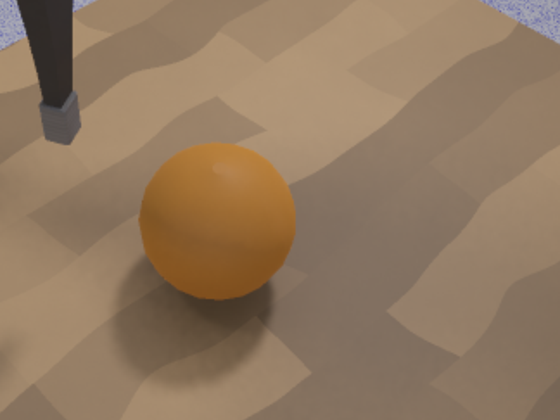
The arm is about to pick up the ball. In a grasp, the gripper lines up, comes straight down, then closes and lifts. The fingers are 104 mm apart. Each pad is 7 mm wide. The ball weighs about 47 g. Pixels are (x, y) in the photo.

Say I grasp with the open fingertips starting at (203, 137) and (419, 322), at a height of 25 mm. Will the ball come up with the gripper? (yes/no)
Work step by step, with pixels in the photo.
Way in: clear.
The fingers overlap it by 19 mm from their tips.
They only catch its edge, so the first finger pushes it aside.
Answer: no
